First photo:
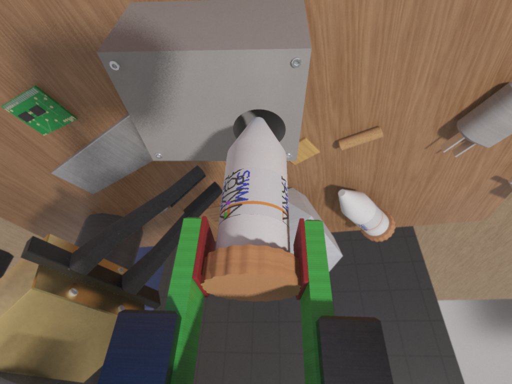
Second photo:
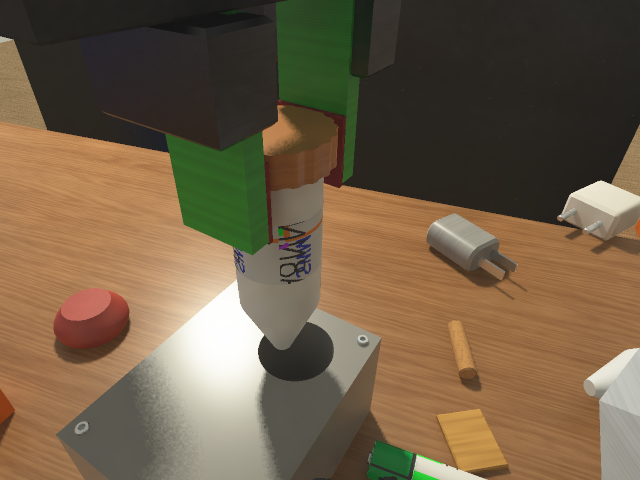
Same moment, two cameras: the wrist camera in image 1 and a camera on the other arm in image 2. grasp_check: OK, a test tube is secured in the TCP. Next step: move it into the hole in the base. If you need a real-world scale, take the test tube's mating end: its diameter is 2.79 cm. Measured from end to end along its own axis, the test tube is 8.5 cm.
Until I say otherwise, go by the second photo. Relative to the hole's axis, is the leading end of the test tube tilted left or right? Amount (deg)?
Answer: 0 degrees
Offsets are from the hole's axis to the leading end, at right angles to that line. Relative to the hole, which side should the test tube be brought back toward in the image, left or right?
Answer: Right
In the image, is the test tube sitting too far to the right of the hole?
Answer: No
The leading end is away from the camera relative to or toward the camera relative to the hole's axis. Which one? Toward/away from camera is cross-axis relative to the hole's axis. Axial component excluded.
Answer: Away
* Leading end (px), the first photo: (258, 122)
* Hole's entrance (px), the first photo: (259, 130)
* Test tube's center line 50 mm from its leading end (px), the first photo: (254, 203)
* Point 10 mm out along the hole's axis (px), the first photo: (258, 144)
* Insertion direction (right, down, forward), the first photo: [0.03, -0.82, 0.57]
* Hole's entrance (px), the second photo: (296, 348)
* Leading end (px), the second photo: (282, 342)
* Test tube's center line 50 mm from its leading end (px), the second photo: (277, 236)
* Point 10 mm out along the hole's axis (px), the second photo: (295, 330)
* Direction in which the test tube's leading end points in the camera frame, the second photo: [-0.02, 0.81, 0.59]
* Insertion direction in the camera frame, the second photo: [-0.02, 0.81, 0.59]
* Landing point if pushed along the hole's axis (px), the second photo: (282, 342)
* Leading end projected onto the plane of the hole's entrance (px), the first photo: (258, 122)
